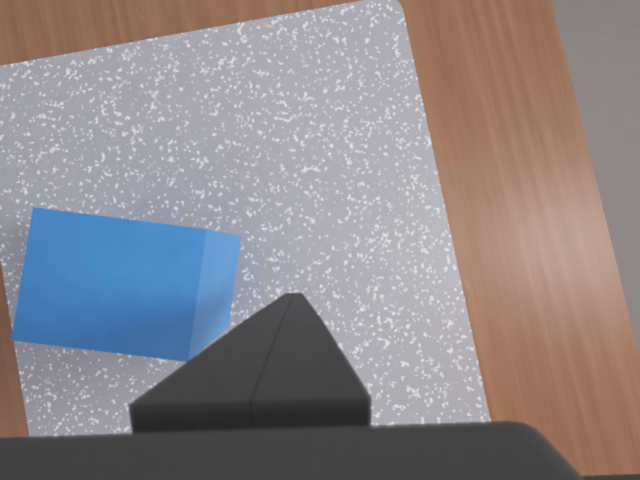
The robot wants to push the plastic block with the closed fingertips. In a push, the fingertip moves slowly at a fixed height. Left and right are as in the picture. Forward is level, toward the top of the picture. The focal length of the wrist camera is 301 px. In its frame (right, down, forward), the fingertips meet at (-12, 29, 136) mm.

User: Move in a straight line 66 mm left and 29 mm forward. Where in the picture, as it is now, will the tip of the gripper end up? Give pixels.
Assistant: (147, 238)

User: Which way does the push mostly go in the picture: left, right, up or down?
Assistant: left

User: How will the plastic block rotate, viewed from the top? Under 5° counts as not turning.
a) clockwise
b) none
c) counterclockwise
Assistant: c
